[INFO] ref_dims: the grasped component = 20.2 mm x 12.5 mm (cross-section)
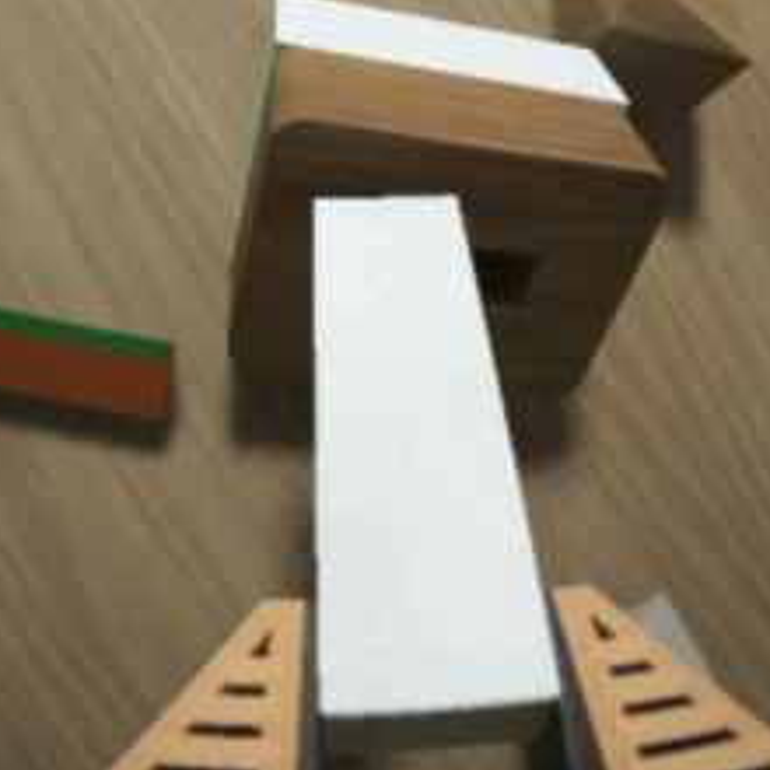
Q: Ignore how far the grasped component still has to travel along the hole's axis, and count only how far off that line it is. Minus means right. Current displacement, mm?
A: 11.6 mm
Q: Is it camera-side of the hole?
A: Yes.
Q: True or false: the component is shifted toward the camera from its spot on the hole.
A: True
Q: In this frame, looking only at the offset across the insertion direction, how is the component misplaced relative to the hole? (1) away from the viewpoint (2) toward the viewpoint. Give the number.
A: 2
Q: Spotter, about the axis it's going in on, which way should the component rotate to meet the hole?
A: Clockwise
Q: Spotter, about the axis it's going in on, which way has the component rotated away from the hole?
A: Counterclockwise
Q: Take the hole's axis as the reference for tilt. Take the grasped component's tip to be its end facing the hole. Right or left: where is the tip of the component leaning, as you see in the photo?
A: right
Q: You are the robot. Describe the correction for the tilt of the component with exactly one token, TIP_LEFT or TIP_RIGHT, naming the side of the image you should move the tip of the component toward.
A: TIP_LEFT
